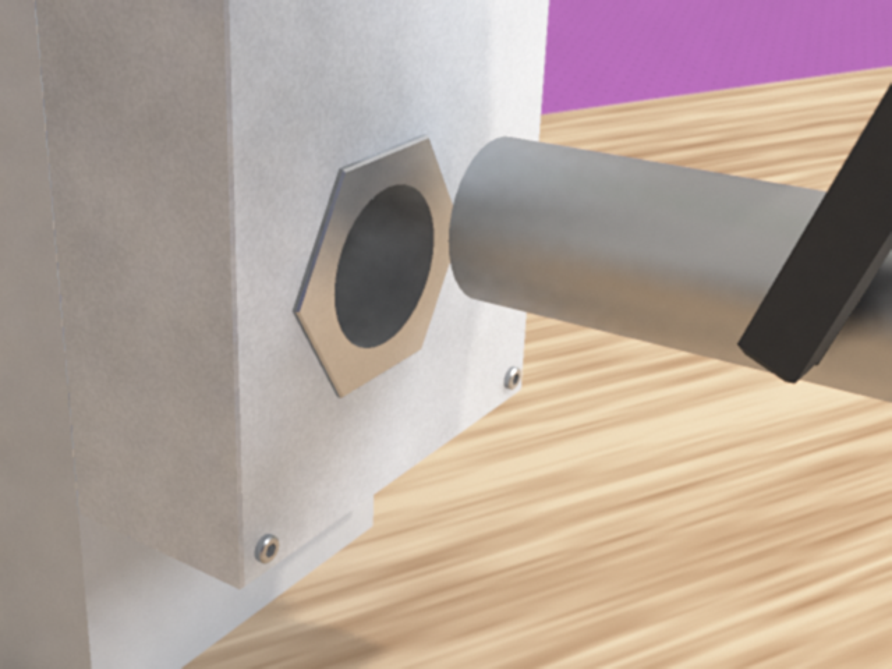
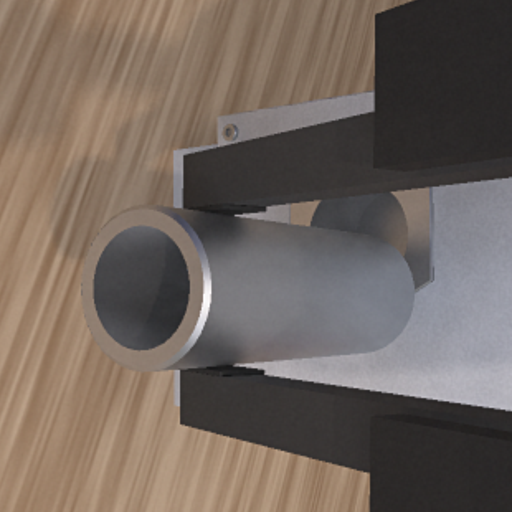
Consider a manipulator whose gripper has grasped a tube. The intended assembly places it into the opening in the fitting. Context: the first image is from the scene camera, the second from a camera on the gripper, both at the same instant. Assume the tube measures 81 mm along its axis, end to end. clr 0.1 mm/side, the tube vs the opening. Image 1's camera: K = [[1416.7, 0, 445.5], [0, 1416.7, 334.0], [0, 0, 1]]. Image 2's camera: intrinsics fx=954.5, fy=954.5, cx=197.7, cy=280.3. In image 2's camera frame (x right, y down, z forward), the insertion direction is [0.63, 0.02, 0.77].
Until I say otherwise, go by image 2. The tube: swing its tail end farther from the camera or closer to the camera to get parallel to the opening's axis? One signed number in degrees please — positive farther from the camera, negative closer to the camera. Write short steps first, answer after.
If it were straight, the tube would be seen about 30° from end-on
It's seen about 26° from end-on
Its tail end leans 30 - 26 = 4° closer to the camera, so its leading end points farther from the camera
=> 4
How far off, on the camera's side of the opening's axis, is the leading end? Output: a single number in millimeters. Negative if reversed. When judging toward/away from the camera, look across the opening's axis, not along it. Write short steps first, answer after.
Image 2: leading end at [358, 293], opening at [356, 236]
Image 1: leading end at [495, 219], opening at [386, 267]
Let g be the gap along the axis, d the offset away from image 2's camera, and s the offset downward in image 2
s ≈ 14.0 mm
In image 2 it looks -2.0 mm out along the axis: 0.5 g + 0.86 d - 0.05 s = -2.0
In image 1 it looks 15.2 mm out along the axis: 0.84 g + 0.21 d + 0.49 s = 15.2
Solving: g = 12.1 mm, d = -8.5 mm
=> 8.5
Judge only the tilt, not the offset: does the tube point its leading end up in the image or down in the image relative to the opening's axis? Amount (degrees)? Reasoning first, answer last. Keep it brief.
Leading end at [358, 293]
50 mm back along its center line: [242, 290]
If it were straight, that would be at [229, 292]
The difference has a component of 2.8 px up in the image
At about 5.12 px/mm, that's 2.8 / 5.12 = 0.5 mm
Its tail end leans asin(0.5 / 50) = 1° that way, so its leading end points down in the image
=> down, 1 degree
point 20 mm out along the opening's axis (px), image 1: [486, 298]
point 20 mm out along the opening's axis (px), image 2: [313, 231]
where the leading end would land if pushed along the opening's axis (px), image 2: [382, 294]
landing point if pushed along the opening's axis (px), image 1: [437, 203]
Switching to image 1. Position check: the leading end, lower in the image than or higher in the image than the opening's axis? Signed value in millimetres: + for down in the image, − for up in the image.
-12.9
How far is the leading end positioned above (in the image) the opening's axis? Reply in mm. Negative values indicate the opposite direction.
12.9
